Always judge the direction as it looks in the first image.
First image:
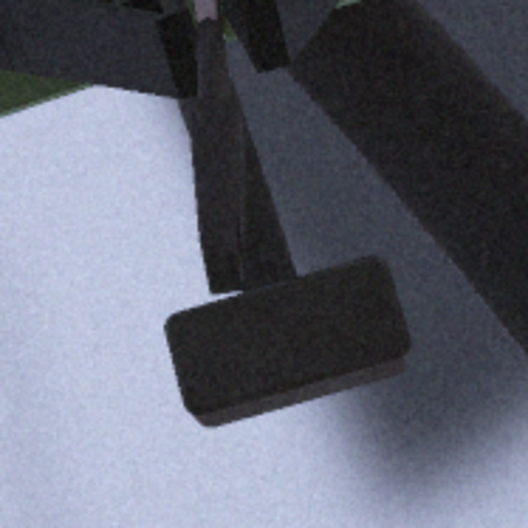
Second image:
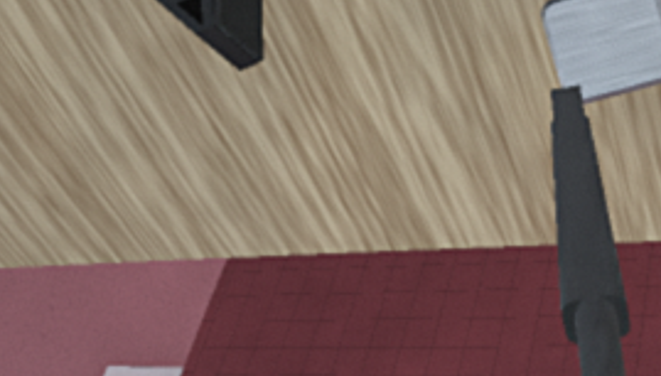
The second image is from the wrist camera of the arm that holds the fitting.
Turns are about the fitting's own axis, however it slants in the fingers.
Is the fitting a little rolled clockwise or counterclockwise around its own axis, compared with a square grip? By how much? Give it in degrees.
clockwise, 5°
